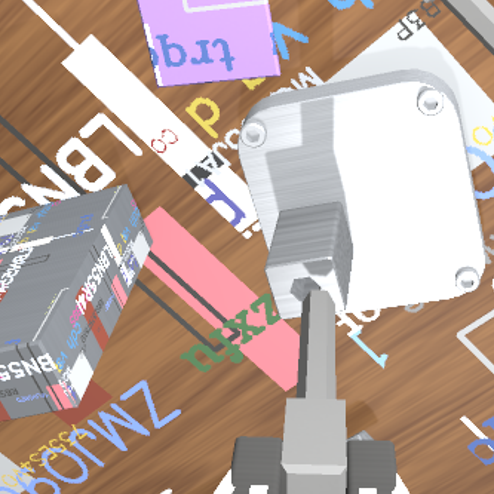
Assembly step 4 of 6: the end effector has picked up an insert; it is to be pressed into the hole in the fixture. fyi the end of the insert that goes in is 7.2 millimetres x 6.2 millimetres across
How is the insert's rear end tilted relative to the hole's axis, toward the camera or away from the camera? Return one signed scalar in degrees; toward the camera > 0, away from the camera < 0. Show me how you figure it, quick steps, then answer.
If it were straight, the insert would be seen about 36° from end-on
It's seen about 25° from end-on
Its rear end leans 36 - 25 = 11° toward the camera, so its tip points away from the camera
=> 11
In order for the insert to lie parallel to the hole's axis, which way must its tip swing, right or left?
right
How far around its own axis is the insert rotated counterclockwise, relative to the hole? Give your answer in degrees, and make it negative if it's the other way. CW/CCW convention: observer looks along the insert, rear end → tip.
-15
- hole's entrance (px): (305, 289)
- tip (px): (318, 303)
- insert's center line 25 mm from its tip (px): (317, 358)
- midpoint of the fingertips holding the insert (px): (314, 456)
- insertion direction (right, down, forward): [0.10, -0.51, 0.85]
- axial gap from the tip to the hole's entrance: 7.6 mm
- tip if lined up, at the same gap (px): (301, 309)
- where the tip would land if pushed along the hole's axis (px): (321, 283)
